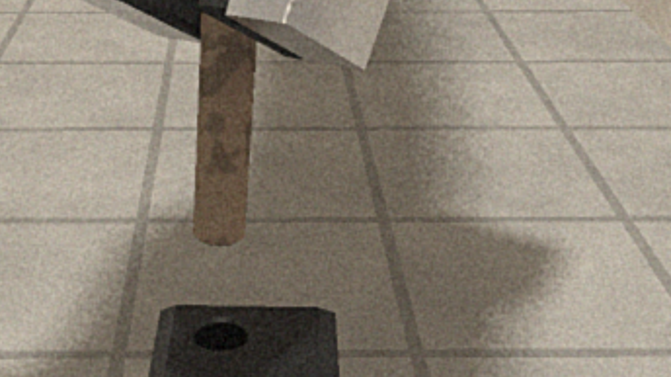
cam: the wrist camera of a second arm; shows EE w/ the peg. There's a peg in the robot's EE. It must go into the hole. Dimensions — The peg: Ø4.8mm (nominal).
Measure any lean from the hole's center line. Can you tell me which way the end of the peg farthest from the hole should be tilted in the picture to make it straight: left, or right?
Left

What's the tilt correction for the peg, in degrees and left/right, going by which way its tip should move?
3.2° right

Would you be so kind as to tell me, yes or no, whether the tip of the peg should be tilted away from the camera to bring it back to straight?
No

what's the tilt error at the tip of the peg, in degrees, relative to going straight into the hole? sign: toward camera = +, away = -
-1.9°
